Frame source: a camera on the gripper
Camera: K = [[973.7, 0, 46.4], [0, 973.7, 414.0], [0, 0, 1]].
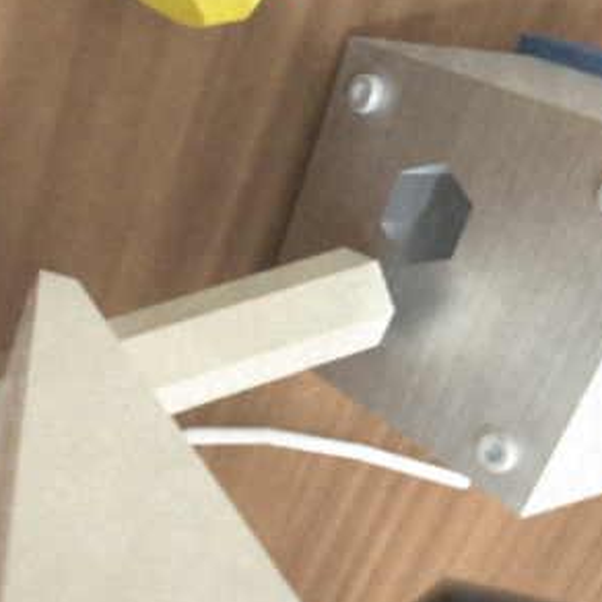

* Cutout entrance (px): [424, 215]
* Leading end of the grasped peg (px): [362, 295]
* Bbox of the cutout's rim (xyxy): [382, 163, 470, 264]
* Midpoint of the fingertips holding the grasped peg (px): [19, 359]
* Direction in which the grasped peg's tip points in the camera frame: [0.93, -0.30, 0.22]
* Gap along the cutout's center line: 4.4 mm
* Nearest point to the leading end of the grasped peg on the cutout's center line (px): [400, 216]
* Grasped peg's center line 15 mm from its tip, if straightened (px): [274, 303]
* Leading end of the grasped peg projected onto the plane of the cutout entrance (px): [386, 292]
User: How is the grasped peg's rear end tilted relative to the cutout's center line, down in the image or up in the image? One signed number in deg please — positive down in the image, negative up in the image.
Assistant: 12
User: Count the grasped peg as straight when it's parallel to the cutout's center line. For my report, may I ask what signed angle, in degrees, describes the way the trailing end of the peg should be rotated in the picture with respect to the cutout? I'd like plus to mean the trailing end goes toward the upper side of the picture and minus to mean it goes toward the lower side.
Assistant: +12°
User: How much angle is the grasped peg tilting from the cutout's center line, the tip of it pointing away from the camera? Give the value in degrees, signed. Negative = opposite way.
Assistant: -17
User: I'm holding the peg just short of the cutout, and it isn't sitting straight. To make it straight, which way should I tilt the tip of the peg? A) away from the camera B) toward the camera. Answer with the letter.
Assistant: A
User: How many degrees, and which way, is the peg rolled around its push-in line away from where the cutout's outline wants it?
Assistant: 20° clockwise.
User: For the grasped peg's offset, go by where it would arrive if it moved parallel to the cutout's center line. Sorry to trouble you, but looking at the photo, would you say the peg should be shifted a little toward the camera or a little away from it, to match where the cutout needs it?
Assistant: toward
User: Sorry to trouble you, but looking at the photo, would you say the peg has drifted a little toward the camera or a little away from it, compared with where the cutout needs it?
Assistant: away
